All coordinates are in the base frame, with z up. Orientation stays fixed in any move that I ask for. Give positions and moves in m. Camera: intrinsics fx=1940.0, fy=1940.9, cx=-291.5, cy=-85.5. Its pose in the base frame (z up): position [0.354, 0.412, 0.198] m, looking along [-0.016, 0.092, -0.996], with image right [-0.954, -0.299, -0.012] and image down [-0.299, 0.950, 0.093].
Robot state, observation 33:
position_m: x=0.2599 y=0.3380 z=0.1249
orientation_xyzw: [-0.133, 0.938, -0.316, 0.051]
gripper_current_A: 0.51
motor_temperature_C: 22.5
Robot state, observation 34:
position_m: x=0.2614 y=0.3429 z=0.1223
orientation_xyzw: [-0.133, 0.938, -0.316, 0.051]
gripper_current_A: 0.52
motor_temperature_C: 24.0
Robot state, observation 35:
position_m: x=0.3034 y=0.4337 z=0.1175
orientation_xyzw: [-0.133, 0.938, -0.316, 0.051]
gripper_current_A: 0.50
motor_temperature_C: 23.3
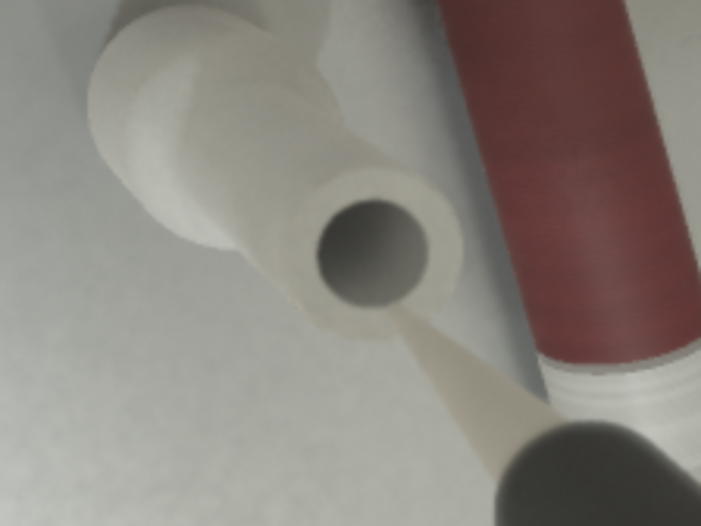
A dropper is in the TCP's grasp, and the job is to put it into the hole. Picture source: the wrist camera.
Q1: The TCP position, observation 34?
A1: x=0.2614 y=0.3429 z=0.1223
